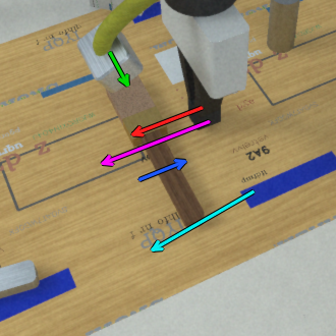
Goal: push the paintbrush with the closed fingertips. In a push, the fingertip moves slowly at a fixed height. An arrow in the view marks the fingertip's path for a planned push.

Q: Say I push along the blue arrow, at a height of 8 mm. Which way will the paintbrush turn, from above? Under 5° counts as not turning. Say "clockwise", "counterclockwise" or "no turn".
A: counterclockwise
